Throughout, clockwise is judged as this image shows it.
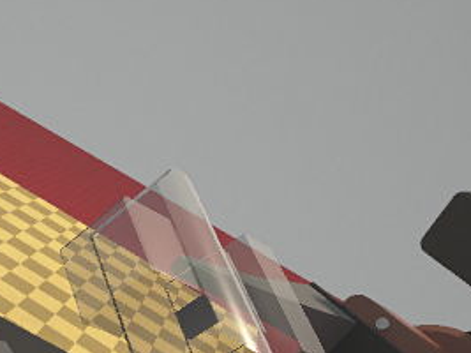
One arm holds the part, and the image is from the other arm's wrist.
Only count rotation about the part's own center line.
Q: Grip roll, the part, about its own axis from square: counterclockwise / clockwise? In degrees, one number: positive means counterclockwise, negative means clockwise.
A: -19
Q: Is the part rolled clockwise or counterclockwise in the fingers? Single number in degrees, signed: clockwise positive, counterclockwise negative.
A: 19
